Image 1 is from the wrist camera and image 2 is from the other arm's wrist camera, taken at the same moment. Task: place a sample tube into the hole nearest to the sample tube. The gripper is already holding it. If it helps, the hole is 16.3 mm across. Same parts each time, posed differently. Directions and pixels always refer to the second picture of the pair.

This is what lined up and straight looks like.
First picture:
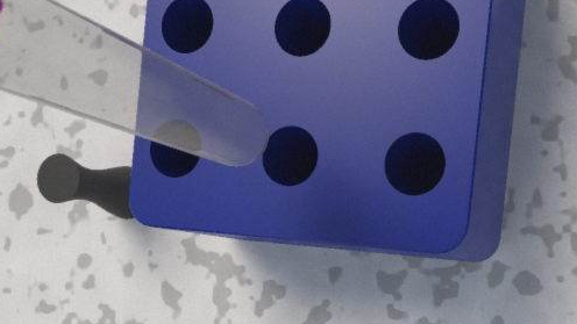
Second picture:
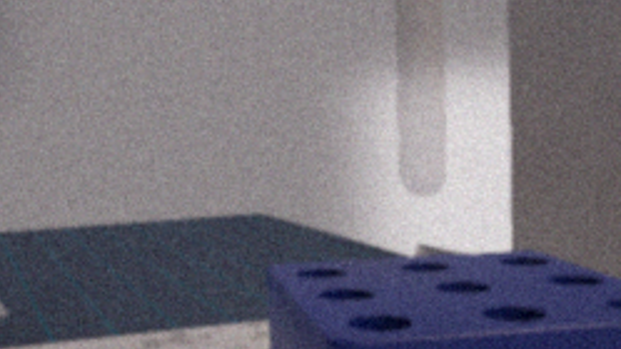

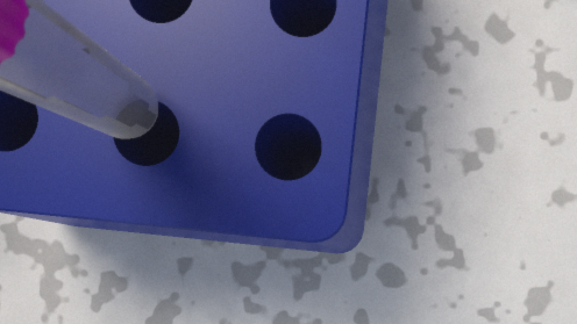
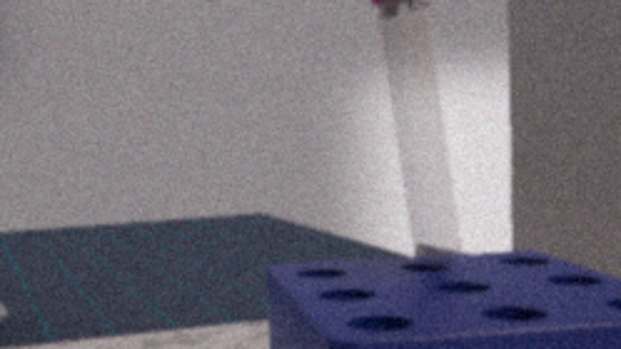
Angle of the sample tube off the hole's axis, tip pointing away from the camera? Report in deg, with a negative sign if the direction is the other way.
-1
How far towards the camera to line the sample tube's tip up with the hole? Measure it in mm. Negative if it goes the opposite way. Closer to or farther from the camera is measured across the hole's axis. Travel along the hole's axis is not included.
-3
